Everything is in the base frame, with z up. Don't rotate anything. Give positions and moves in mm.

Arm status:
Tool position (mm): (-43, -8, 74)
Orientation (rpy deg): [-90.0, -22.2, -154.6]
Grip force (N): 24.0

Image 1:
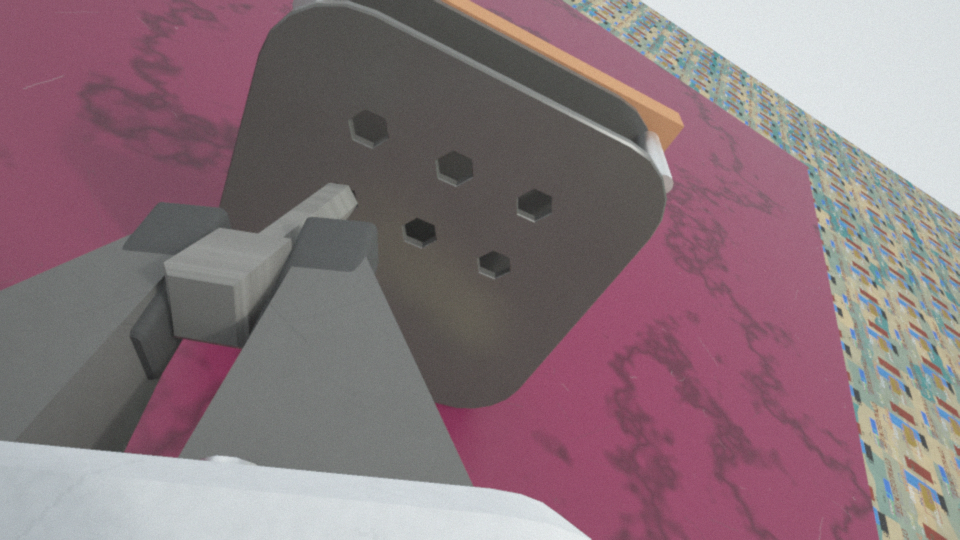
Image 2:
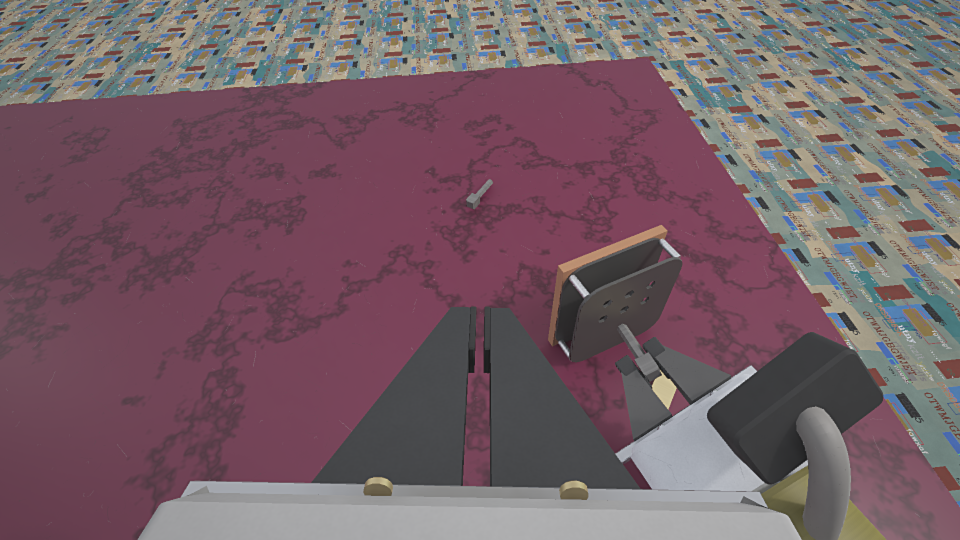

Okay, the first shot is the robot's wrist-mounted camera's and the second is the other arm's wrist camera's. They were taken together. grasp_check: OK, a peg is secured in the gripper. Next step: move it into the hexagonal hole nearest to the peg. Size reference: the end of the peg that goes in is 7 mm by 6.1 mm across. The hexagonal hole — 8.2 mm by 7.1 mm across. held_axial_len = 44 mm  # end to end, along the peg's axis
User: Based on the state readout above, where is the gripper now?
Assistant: (-43, -8, 74)
